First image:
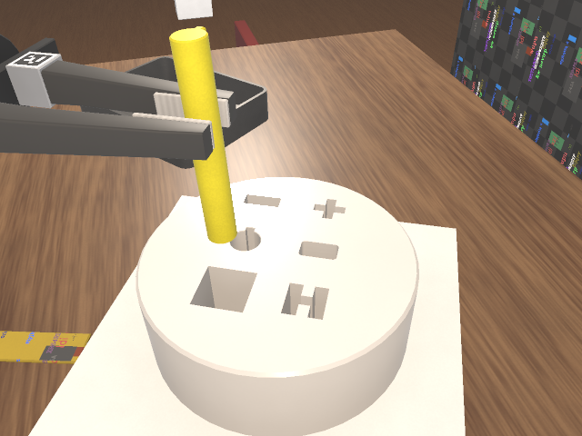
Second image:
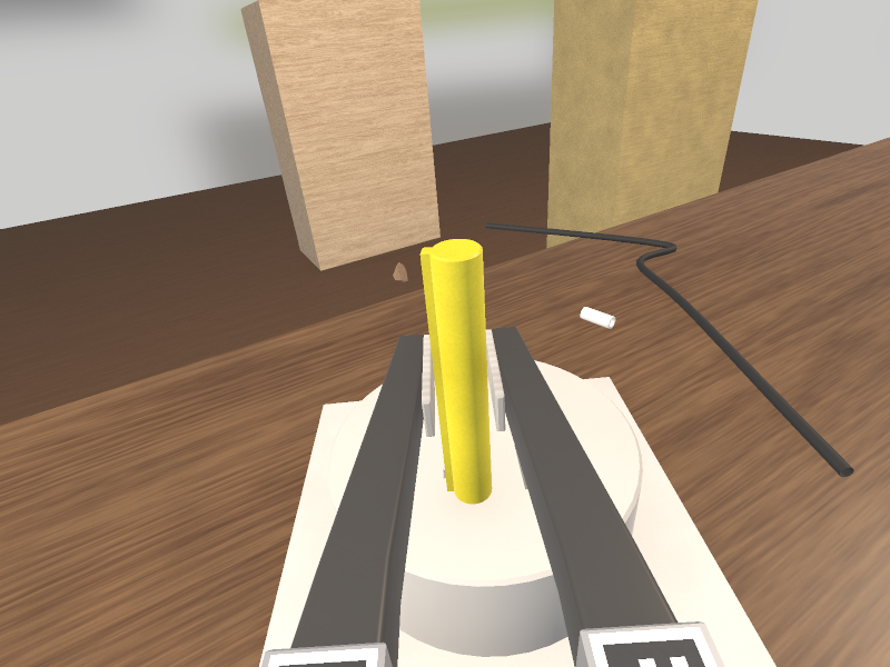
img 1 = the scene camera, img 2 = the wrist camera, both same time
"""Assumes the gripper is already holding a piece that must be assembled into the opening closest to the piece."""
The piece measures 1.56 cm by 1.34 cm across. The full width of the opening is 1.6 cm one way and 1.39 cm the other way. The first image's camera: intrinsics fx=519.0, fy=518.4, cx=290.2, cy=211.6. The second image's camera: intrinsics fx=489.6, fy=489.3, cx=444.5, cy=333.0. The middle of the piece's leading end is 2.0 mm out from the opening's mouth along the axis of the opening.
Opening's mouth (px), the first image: [245, 240]
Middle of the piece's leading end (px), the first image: [222, 234]
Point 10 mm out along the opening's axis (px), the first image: [243, 223]
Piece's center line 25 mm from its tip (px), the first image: [214, 190]
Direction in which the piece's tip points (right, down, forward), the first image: [0.05, 0.79, 0.62]
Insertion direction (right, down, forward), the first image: [0.02, 0.78, 0.62]
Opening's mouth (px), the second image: [468, 471]
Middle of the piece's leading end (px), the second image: [472, 489]
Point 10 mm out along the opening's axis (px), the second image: [466, 451]
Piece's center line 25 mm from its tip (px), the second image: [469, 438]
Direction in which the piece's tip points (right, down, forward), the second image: [0.08, 0.83, 0.55]
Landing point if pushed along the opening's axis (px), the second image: [473, 493]
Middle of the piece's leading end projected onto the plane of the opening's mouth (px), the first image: [223, 238]
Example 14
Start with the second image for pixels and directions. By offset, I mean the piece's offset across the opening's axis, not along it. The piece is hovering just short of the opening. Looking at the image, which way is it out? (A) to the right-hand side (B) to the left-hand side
A
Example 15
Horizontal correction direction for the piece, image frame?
left
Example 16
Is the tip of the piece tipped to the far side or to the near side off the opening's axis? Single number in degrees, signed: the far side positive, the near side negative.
+1.8
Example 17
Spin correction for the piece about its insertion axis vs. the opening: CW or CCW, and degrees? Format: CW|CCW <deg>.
CCW 9.4
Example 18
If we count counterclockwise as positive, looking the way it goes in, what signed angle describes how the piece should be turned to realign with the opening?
9.4°
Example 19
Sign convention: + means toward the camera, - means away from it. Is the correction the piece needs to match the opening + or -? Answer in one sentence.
The correction is -.
